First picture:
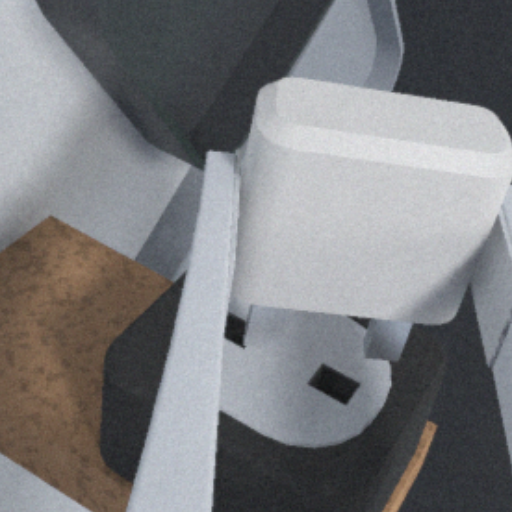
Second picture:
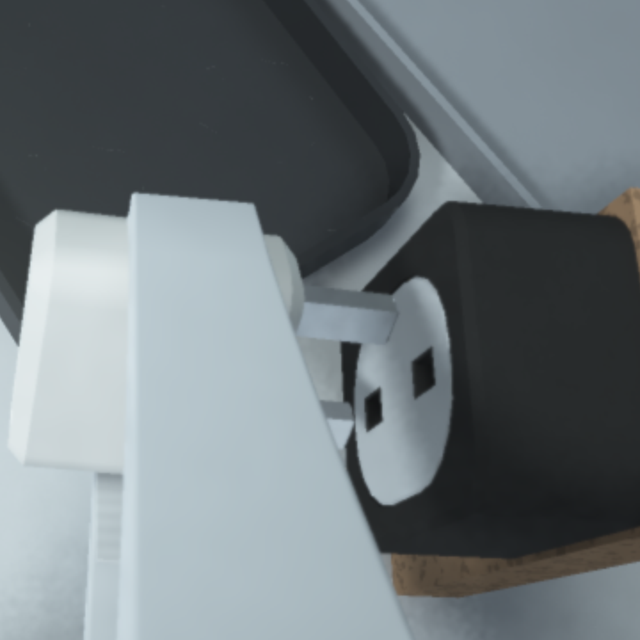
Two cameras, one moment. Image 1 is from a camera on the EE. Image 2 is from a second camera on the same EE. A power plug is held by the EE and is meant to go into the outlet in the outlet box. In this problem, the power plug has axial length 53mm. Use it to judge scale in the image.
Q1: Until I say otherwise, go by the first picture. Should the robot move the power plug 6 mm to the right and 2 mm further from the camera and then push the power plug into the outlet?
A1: No. That move goes the wrong way. Swing the power plug's back end 2.0° to the left, pivoting on its leading end. Roll it 30.7° clockwise, as seen from its back end. Move the power plug 6 mm to the left and 2 mm further from the camera. Then push it straight in.

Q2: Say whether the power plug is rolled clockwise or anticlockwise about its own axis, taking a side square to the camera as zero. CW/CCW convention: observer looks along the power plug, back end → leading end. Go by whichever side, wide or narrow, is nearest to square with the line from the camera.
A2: anticlockwise
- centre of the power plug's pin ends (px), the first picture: (321, 346)
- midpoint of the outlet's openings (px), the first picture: (283, 356)
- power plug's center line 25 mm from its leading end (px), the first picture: (351, 247)
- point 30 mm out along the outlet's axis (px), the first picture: (308, 240)
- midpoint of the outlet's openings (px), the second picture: (396, 392)
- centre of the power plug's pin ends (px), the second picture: (369, 375)
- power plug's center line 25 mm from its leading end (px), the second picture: (208, 359)
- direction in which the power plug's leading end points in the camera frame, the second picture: [0.98, 0.12, 0.16]
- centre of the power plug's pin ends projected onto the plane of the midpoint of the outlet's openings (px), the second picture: (412, 378)
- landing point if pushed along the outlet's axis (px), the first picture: (315, 371)

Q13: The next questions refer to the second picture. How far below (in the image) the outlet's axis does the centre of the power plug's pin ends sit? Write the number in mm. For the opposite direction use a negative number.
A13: -2
